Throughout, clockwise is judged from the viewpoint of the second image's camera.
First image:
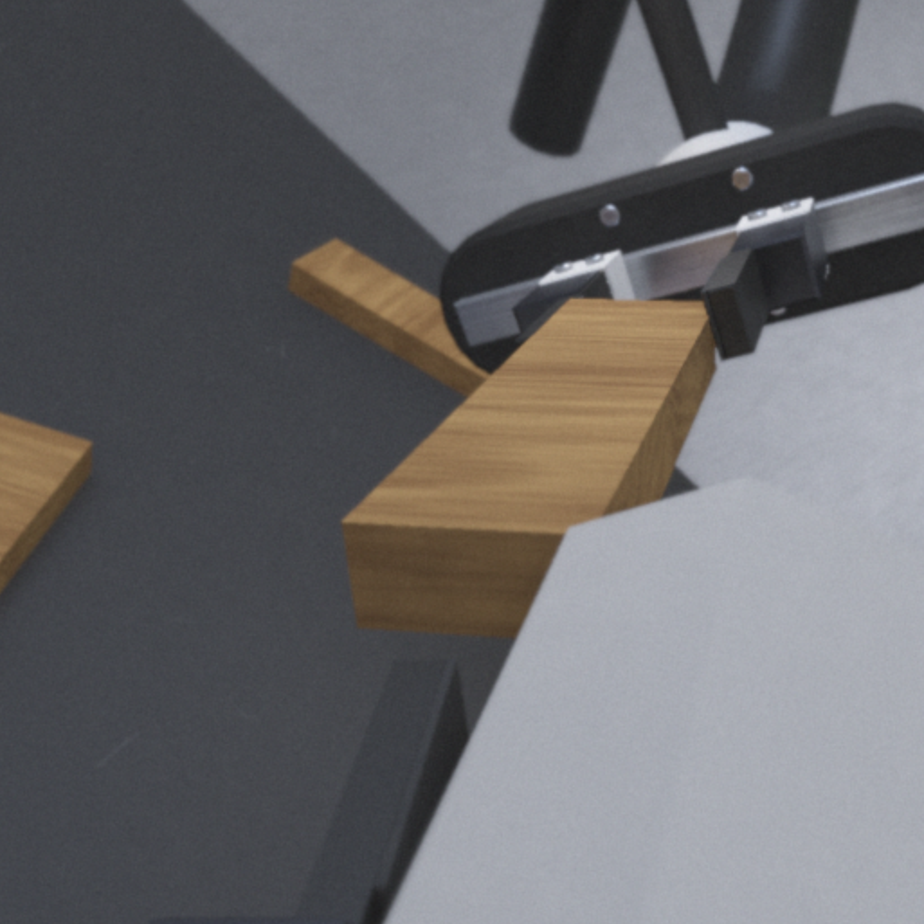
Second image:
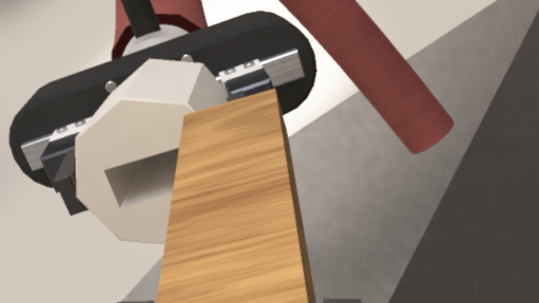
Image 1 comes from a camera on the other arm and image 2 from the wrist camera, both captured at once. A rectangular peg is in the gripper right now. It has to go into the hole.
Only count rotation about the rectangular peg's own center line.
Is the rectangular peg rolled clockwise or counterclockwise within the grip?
Counterclockwise

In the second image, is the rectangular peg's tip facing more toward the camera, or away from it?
Away
